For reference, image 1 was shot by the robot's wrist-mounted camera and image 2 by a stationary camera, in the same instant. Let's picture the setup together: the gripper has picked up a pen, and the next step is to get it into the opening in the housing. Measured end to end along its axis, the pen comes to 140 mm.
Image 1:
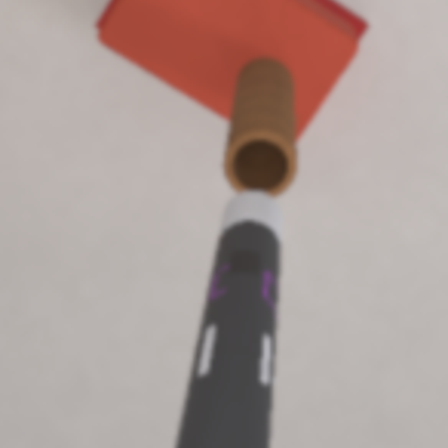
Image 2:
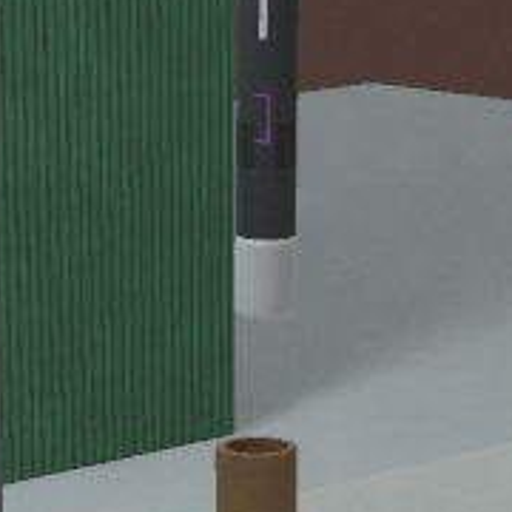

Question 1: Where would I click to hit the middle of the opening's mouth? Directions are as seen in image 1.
(260, 166)

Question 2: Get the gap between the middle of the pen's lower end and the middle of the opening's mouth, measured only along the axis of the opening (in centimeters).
2.32 cm

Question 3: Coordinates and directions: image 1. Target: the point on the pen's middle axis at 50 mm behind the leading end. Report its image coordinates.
(233, 364)

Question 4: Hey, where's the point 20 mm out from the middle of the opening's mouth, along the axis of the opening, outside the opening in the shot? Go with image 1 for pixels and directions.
(258, 203)

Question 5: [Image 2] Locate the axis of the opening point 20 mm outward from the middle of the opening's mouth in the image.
(256, 333)

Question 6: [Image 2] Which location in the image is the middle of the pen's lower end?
(264, 314)

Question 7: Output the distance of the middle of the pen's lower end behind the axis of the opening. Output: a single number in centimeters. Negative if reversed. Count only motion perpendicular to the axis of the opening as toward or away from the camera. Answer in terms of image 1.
0.13

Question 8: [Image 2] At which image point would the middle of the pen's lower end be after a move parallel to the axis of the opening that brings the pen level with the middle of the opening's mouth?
(264, 445)

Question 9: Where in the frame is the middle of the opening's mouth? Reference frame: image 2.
(256, 445)

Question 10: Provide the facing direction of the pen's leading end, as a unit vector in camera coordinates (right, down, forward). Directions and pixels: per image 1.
[-0.07, -0.32, 0.95]

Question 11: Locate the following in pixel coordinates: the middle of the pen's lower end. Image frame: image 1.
(253, 217)

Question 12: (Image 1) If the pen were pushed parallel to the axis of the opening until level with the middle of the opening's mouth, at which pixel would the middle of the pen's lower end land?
(256, 172)

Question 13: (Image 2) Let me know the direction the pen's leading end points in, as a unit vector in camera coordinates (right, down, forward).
[0.01, 0.96, 0.29]
